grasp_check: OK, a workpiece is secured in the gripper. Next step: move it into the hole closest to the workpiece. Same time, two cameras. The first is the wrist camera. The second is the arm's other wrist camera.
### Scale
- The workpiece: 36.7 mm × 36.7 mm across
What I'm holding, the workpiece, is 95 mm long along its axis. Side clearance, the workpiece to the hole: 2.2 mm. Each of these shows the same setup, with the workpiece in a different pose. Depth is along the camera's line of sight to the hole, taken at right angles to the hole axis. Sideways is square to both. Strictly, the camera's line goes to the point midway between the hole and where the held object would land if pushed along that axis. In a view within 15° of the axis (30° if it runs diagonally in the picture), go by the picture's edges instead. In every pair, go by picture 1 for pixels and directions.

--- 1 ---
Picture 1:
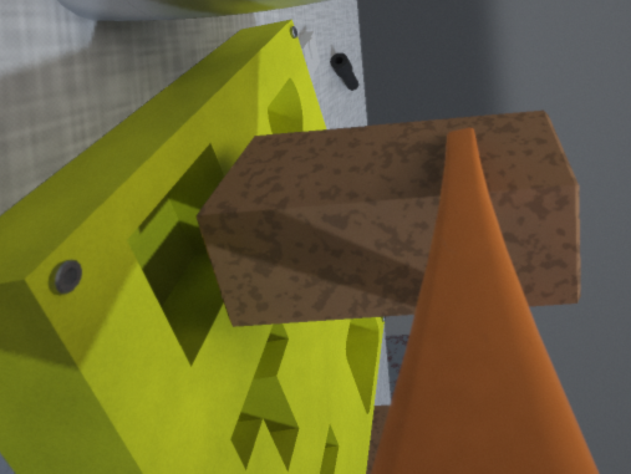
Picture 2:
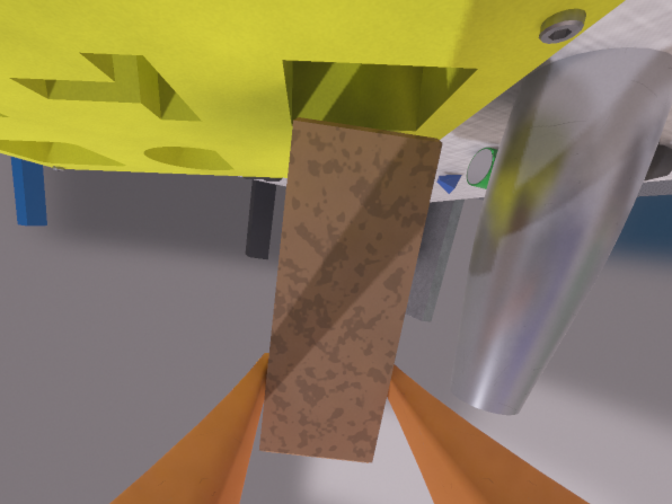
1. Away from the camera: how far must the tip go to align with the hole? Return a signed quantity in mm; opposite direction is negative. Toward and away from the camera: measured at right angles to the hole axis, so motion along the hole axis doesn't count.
-4.7

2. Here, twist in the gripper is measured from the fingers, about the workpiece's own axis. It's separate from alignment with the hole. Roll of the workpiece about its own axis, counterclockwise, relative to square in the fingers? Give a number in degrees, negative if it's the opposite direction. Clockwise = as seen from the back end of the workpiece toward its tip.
0

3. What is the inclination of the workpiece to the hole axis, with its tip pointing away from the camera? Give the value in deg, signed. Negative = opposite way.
-3

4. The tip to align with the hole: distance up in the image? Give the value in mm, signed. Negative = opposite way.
-3.7
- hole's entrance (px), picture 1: (201, 243)
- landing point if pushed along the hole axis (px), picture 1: (211, 228)

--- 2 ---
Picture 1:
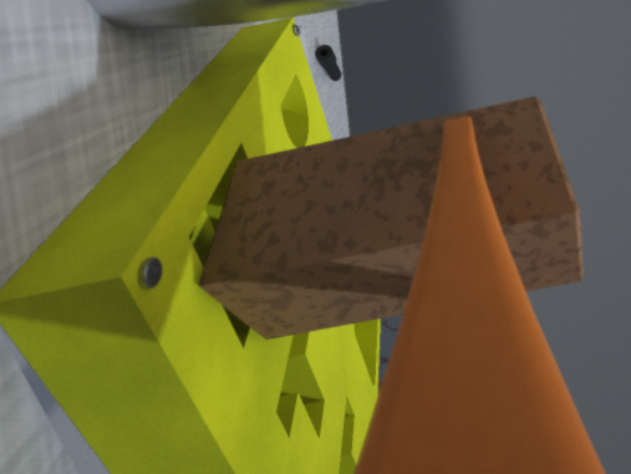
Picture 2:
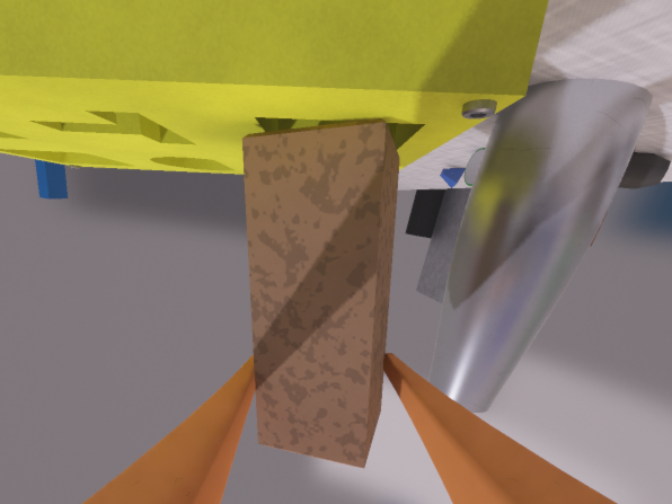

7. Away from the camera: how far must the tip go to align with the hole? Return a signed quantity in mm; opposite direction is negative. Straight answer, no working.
1.4

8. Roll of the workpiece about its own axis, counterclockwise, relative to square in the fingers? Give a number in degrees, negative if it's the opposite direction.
20

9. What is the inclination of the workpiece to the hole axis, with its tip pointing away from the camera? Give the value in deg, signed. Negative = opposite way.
5

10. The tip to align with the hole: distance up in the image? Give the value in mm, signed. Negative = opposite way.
3.7
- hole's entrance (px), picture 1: (242, 236)
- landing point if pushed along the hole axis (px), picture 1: (240, 250)
